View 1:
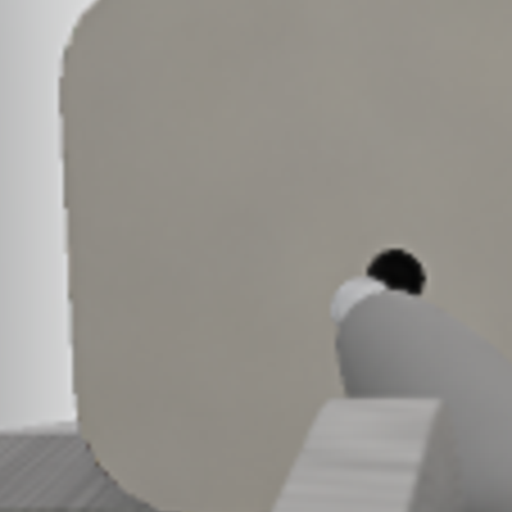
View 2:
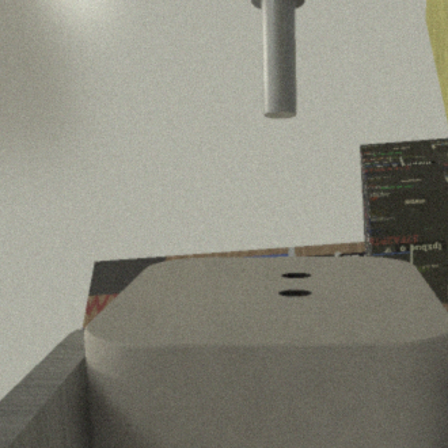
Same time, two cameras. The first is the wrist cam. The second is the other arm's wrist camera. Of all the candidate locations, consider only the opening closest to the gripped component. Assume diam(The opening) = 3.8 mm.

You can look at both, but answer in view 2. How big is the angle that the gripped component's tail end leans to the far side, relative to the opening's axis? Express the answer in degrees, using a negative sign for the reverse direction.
13
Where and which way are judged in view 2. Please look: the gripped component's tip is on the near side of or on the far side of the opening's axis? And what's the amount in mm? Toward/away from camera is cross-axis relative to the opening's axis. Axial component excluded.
far side, 0.1 mm
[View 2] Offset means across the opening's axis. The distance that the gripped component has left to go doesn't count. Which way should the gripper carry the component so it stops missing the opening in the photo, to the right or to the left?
It should carry it to the right.
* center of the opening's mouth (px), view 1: (395,278)
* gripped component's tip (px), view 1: (362,308)
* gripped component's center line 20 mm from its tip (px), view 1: (410,370)
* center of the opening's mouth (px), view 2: (295,293)
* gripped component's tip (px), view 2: (280,115)
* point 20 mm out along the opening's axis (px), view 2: (293,108)
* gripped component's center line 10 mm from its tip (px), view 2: (278,20)
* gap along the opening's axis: 19.3 mm
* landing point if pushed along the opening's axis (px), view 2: (282,293)
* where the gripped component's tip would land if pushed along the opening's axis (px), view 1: (395,256)
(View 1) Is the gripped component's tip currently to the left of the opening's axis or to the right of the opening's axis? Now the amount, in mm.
0.0 mm
